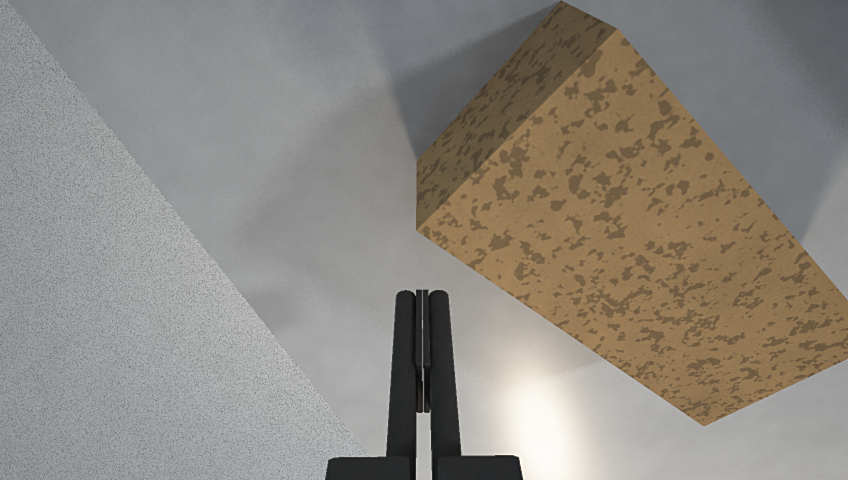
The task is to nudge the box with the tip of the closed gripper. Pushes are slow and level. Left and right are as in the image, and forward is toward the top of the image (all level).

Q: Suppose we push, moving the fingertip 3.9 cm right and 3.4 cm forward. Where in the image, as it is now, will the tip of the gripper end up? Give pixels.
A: (555, 230)

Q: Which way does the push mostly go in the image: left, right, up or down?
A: right

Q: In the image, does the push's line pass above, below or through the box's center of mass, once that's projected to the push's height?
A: Above it

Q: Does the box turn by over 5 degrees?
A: Yes.

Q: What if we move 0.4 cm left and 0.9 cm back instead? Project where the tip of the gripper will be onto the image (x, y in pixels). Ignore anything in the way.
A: (409, 332)

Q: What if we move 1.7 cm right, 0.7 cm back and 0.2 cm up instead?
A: (470, 331)
